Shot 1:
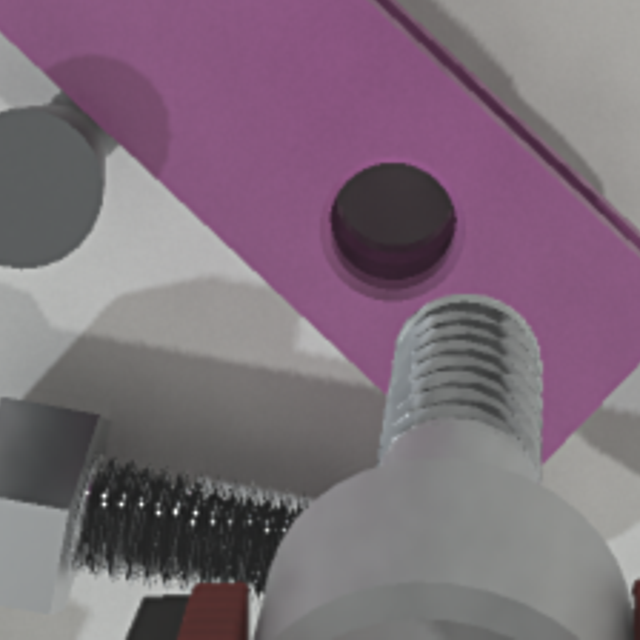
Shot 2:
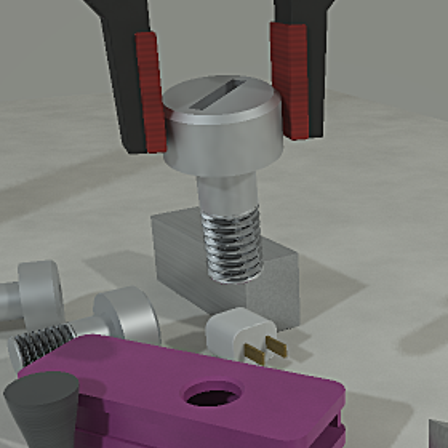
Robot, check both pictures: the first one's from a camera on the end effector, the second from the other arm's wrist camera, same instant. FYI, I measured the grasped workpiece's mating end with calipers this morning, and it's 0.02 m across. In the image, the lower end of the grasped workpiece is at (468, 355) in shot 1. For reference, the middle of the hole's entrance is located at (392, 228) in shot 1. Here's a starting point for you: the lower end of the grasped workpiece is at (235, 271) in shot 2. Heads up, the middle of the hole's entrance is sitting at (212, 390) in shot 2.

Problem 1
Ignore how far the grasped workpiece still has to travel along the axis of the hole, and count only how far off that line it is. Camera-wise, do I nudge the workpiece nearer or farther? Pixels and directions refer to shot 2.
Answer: nearer
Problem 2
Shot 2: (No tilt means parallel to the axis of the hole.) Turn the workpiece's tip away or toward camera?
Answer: toward
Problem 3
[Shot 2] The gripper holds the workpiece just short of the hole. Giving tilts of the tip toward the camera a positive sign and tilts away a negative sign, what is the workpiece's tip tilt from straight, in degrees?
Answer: -12°
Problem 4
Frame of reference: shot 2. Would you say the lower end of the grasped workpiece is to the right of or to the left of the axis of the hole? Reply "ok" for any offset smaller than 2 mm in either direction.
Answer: Right
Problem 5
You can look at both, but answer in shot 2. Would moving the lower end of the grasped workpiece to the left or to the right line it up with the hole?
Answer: Left
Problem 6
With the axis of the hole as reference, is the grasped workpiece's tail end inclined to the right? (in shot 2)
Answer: No
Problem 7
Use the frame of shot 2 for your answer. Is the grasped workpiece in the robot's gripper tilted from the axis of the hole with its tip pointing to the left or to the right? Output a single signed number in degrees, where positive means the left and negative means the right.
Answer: -2
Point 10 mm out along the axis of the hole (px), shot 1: (390, 250)
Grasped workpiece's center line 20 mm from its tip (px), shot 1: (460, 457)
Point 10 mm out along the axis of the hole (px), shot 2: (210, 366)
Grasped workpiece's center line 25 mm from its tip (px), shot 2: (229, 206)
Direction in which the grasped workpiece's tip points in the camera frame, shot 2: [0.03, 0.79, 0.61]
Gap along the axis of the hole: 45.8 mm
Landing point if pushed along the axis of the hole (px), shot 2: (242, 387)
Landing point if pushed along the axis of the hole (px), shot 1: (461, 237)
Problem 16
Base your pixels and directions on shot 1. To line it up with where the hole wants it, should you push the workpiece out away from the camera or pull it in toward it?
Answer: Pull in
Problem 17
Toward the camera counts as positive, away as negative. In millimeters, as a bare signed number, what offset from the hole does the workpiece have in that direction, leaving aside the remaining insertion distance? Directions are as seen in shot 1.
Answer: -1.3
